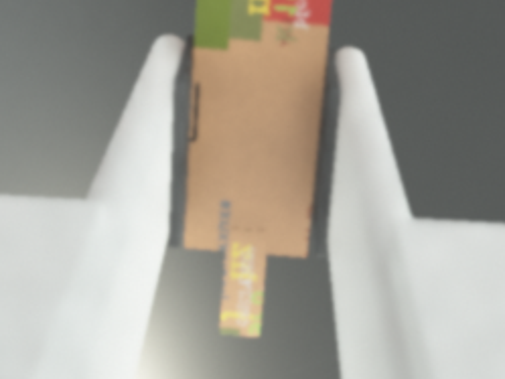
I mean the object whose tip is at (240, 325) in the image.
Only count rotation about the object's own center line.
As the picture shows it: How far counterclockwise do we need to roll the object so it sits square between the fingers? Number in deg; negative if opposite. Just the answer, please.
2

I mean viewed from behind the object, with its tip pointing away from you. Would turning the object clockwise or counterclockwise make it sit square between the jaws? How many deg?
counterclockwise, 2°

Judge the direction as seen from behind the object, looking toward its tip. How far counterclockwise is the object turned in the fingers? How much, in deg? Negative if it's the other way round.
-2
